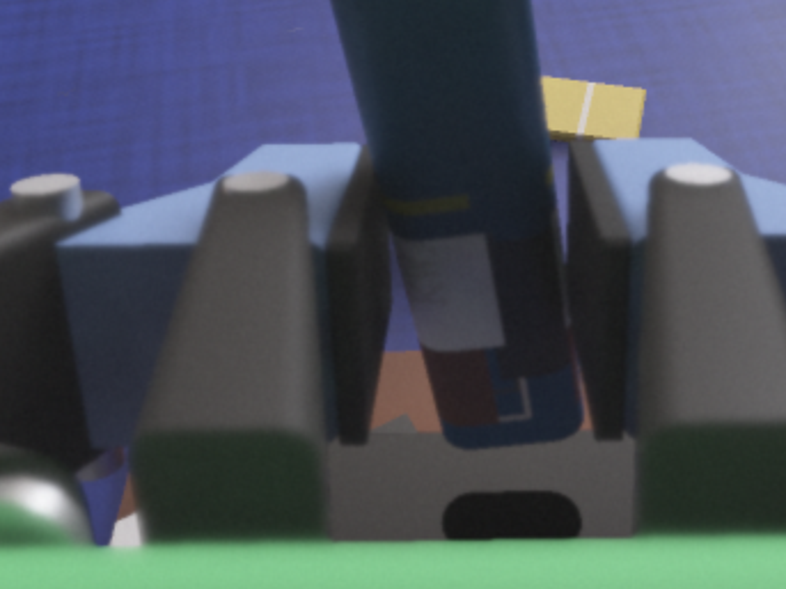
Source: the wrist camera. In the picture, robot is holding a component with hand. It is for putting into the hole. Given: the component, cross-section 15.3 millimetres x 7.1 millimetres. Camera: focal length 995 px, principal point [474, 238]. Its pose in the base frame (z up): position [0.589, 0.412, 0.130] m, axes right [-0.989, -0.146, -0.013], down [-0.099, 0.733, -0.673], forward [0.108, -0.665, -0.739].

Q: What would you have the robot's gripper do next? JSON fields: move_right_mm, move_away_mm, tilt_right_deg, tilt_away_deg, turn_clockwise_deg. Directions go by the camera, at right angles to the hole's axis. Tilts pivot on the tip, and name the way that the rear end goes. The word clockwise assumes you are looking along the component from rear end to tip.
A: {"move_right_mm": 0.2, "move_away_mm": -5.4, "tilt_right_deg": 9, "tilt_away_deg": -10, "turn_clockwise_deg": 0}
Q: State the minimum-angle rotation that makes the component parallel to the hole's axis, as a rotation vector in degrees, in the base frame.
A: [-9, -10, 0]
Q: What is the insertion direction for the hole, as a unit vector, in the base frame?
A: [0.00, 0.00, -1.00]
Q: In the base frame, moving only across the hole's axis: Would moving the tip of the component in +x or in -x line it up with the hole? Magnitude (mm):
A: 0.7 mm -x
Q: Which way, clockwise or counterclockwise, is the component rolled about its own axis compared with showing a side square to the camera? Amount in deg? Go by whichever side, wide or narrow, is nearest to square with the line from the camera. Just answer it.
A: 7° clockwise
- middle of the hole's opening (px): [511, 521]
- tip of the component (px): [512, 420]
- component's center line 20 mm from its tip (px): [484, 276]
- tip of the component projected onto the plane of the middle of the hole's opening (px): [511, 478]
